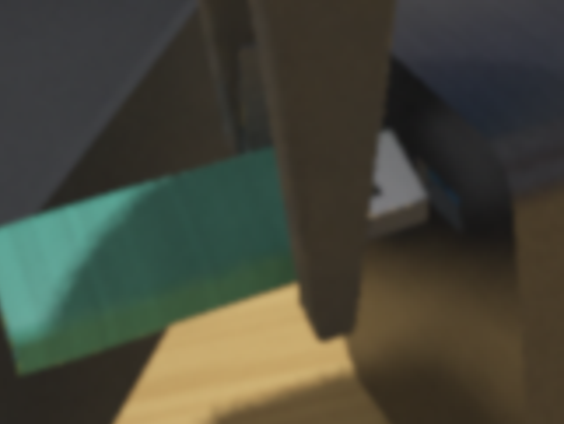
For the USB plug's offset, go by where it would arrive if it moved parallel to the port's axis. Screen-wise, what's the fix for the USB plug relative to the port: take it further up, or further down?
Take it further down on the screen.
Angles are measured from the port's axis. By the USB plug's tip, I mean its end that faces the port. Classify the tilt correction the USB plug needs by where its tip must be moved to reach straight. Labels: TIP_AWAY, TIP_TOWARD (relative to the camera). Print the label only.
TIP_AWAY
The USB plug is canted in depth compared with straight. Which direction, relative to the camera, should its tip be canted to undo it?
Away from the camera
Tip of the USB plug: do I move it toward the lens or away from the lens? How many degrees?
Away from the lens, 3°
